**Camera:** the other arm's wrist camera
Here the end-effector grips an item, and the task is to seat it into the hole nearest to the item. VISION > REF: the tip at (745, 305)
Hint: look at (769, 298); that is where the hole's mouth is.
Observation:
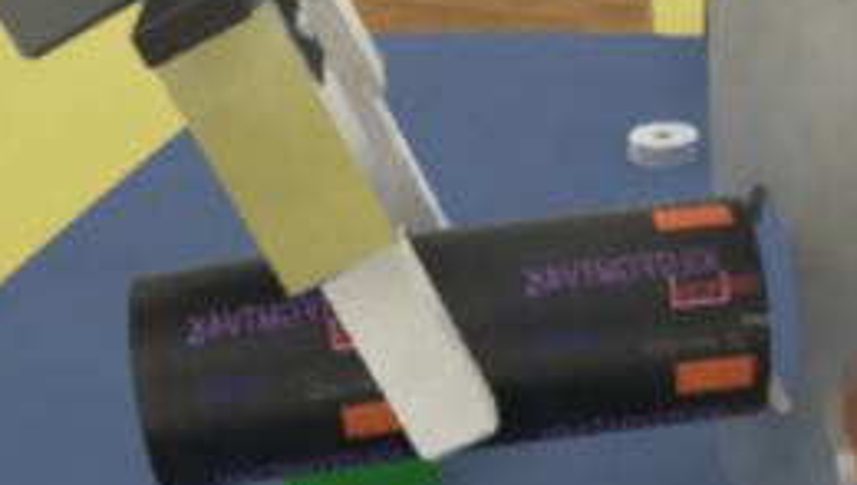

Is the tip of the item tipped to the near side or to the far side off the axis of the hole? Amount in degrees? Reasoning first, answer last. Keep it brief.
If it were straight, the item would be seen about 79° from end-on
It's seen about 79° from end-on
Its back end leans 79 - 79 = 0°
Answer: 0°
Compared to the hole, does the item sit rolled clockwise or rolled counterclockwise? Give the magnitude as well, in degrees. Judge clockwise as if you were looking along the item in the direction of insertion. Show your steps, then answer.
Across its tip, its midline runs from (742, 201) to (748, 404)
Matched to the hole, that would run from (744, 204) to (746, 399)
So it's rolled about 5° counterclockwise
Answer: 5° counterclockwise
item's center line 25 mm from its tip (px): (609, 320)
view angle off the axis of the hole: 78°
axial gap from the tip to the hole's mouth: 2.7 mm
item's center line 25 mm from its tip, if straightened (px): (609, 320)
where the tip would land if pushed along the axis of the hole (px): (760, 303)
